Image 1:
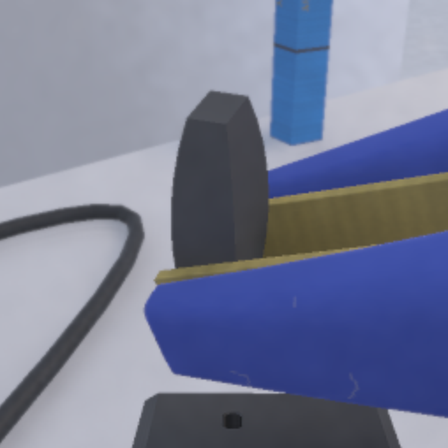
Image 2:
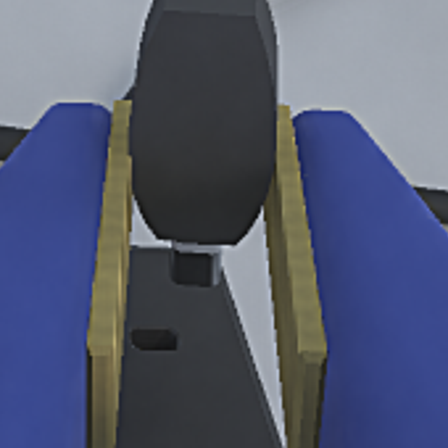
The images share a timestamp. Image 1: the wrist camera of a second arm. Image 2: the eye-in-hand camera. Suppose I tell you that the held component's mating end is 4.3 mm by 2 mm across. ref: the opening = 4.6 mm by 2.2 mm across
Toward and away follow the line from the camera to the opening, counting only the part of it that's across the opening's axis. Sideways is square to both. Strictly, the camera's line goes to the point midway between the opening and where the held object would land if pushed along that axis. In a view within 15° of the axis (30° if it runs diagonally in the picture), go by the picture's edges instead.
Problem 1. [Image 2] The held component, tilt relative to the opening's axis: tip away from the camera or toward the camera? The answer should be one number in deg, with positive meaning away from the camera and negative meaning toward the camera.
12

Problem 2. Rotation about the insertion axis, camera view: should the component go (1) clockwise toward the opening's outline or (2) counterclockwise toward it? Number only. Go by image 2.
2

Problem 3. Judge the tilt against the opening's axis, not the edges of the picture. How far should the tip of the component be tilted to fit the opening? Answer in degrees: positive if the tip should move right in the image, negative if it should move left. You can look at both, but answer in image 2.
-16°

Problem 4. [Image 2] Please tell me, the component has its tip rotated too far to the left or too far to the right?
Too far to the right.

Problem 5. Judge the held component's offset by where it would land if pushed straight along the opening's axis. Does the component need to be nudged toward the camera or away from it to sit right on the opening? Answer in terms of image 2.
Toward it
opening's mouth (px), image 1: (232, 420)
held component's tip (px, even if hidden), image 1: (226, 360)
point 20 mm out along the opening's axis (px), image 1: (233, 261)
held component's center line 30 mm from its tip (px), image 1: (218, 123)
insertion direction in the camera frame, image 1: [-0.01, 0.90, 0.44]
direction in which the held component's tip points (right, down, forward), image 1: [0.00, 0.69, 0.72]
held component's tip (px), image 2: (194, 277)
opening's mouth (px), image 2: (154, 338)
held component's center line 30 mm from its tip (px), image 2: (210, 12)
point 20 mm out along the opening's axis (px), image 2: (243, 185)
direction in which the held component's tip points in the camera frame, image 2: [-0.02, 0.74, 0.67]
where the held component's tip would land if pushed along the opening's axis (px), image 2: (163, 330)
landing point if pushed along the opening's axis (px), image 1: (226, 416)
